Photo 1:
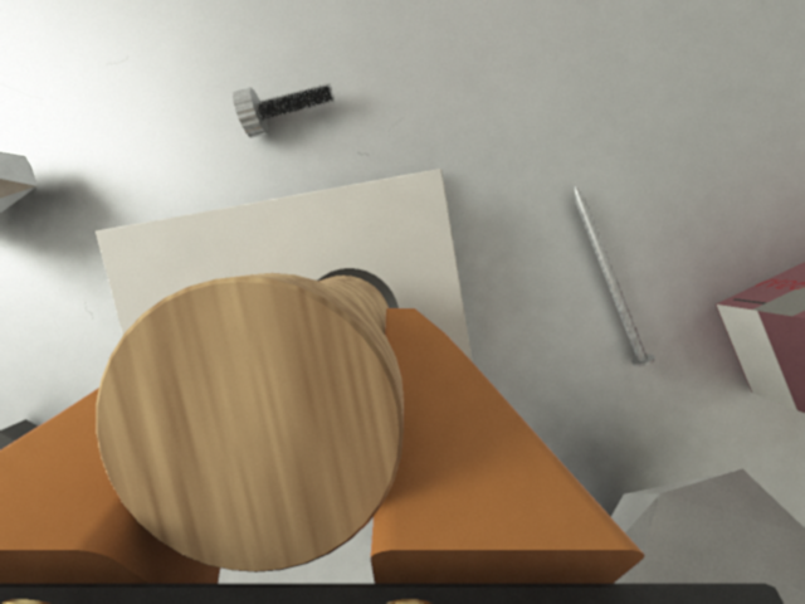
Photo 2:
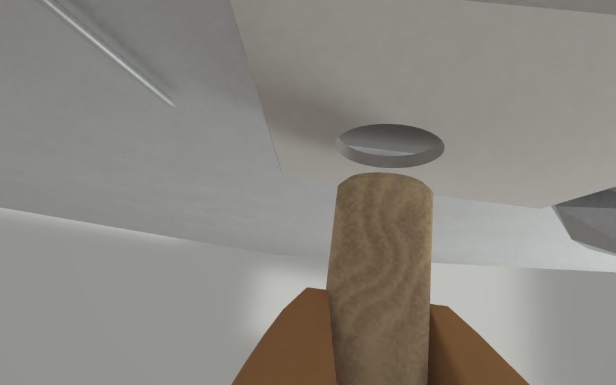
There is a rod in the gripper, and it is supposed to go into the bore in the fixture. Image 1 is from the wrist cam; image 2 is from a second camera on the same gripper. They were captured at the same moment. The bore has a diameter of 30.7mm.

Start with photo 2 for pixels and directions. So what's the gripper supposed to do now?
It's lined up and straight, so slide it straight in.

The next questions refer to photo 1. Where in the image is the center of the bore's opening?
x=350, y=317

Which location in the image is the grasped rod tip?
x=345, y=321

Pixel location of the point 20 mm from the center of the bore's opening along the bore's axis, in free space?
x=341, y=328

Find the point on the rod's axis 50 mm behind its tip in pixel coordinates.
x=306, y=366

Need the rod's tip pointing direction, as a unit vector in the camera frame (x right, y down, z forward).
[0.00, -0.12, 0.99]

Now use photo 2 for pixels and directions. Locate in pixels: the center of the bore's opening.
x=387, y=149

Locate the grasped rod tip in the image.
x=384, y=185

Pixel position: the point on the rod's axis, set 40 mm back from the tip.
x=372, y=336

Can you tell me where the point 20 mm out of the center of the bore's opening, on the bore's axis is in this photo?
x=382, y=216

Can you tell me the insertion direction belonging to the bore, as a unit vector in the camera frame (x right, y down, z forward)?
[0.14, -0.96, 0.26]

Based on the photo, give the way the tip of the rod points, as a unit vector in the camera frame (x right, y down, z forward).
[0.13, -0.96, 0.25]

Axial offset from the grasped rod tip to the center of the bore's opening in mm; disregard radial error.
11.1 mm

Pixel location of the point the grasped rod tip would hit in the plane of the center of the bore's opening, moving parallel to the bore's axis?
x=386, y=150

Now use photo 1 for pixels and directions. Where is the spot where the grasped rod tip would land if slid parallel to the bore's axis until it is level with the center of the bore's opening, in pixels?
x=349, y=316
